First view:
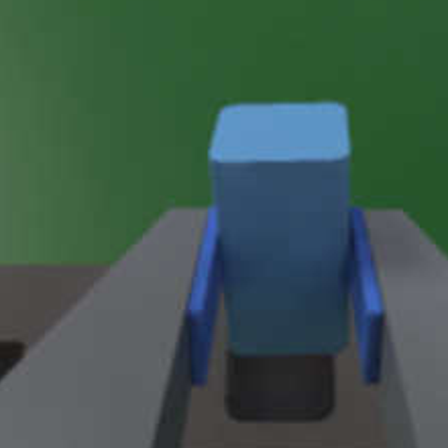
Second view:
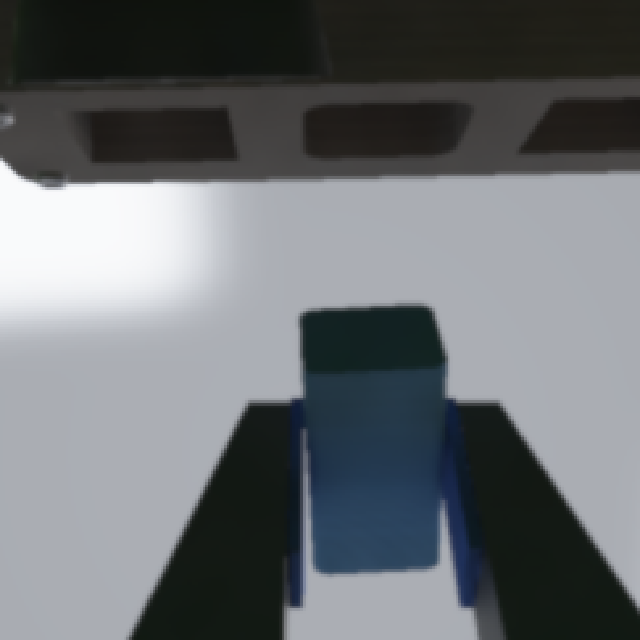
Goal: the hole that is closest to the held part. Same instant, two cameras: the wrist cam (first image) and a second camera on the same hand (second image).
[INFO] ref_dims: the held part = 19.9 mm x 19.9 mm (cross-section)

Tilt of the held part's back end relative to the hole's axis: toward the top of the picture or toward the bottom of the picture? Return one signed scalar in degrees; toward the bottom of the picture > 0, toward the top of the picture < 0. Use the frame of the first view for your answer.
-34
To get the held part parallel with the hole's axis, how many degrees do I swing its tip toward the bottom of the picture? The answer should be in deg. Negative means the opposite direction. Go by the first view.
-34
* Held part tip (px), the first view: (290,315)
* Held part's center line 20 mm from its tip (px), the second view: (371,453)
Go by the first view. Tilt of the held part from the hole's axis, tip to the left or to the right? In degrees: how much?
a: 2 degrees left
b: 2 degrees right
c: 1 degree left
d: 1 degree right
b
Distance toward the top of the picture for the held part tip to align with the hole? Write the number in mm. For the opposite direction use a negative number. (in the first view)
-2.3
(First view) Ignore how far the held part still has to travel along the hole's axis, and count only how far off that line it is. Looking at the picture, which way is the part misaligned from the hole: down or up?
Up
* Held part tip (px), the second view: (370,337)
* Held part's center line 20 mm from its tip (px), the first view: (285,217)
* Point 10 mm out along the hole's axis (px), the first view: (279,354)
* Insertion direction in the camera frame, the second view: [-0.03, -1.00, 0.00]
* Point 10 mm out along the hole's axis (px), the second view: (385,204)
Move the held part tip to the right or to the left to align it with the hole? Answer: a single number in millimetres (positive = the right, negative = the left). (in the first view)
-2.5
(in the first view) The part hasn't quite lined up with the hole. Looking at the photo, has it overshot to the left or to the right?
It has overshot to the right.
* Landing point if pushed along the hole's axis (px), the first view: (292,354)
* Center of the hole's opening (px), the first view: (280,365)
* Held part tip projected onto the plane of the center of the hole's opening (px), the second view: (365,138)
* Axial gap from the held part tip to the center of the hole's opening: 28.2 mm
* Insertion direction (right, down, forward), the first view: [0.00, 0.42, 0.91]
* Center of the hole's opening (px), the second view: (383,132)
